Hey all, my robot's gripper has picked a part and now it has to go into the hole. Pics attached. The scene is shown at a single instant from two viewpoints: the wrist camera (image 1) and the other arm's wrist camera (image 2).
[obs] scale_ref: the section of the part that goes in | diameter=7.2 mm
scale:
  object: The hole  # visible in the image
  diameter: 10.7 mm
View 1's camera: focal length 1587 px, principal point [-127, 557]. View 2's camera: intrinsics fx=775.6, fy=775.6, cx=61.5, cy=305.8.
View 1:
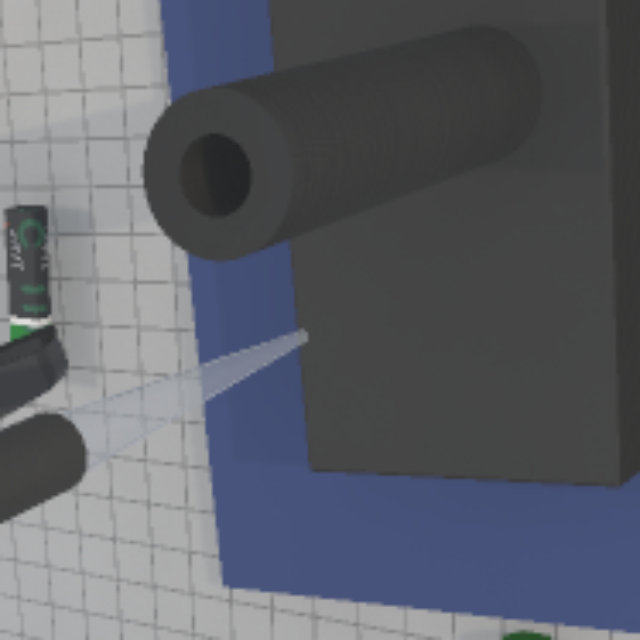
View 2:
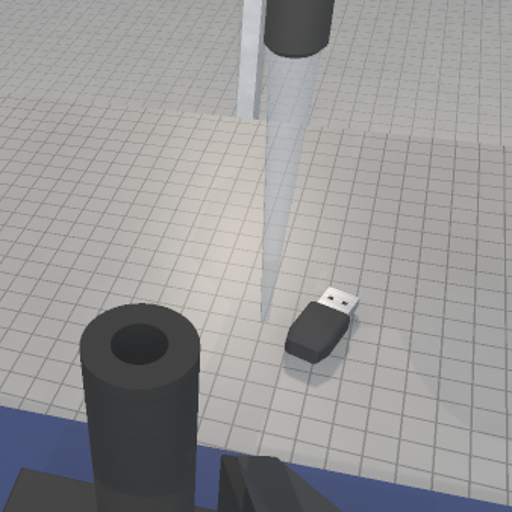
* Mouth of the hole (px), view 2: [139, 343]
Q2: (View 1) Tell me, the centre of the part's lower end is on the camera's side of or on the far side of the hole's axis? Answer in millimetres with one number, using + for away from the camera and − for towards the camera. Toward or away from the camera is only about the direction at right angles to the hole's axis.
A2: -5
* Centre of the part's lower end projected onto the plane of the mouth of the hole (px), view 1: [304, 335]
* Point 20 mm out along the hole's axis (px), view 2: [136, 259]
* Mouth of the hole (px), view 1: [214, 176]
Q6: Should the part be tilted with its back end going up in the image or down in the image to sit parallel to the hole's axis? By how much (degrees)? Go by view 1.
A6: 0°
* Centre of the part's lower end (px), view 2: [264, 320]
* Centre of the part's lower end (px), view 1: [303, 335]
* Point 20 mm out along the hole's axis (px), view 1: [127, 202]
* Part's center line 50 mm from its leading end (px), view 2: [293, 65]
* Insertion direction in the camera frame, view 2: [0.09, 0.74, 0.67]
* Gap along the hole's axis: 0 mm
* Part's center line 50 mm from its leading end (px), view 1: [74, 442]
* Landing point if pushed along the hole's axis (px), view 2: [264, 321]
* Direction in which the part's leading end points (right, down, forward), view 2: [0.09, 0.74, 0.67]
